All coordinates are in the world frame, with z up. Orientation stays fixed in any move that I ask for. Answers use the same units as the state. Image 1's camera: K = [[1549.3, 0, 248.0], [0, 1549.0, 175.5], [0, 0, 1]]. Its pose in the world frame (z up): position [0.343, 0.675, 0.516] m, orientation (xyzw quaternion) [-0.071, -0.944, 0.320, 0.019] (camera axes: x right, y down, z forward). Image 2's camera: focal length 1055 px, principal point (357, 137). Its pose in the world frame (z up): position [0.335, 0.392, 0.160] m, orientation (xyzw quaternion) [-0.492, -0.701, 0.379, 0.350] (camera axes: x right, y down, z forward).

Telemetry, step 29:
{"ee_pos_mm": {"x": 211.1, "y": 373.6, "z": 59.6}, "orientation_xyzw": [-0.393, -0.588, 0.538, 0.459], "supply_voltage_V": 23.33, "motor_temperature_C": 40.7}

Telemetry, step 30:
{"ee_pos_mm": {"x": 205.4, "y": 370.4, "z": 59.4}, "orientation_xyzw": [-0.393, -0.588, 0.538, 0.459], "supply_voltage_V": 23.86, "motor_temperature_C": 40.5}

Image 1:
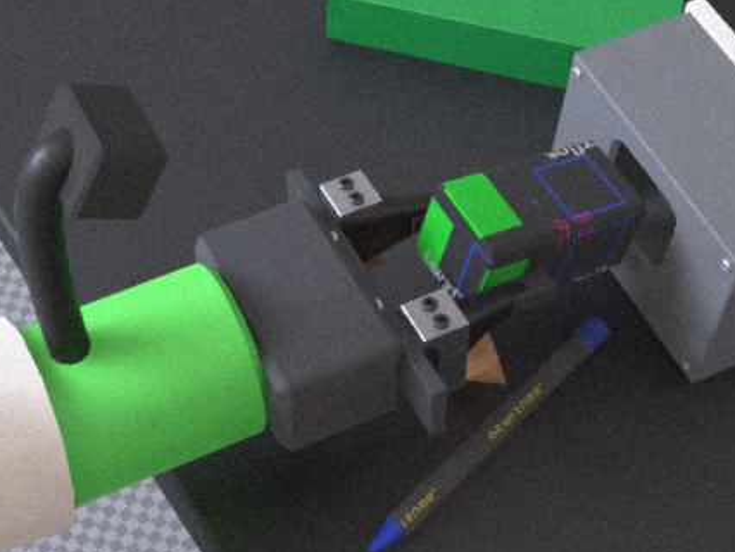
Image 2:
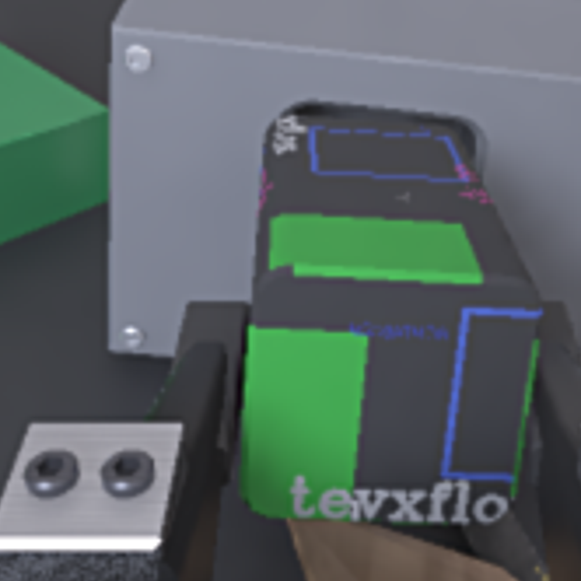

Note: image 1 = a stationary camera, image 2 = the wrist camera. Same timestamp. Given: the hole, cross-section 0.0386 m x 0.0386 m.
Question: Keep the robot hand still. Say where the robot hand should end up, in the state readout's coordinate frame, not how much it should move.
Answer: {"x": 205.4, "y": 370.4, "z": 59.4}
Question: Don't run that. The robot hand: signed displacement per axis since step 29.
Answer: {"x": -5.7, "y": -3.2, "z": -0.2}
